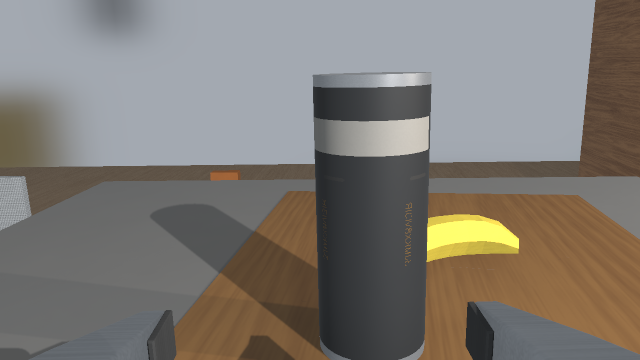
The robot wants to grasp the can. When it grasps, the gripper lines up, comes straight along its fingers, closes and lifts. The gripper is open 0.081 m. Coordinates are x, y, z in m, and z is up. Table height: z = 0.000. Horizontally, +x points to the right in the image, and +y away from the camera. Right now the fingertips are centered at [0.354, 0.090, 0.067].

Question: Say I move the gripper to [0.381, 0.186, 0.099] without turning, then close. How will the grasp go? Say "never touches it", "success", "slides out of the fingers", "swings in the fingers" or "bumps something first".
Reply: success

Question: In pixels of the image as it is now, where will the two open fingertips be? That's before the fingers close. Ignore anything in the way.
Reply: [286, 154] and [465, 149]

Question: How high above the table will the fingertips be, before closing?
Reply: 0.099 m
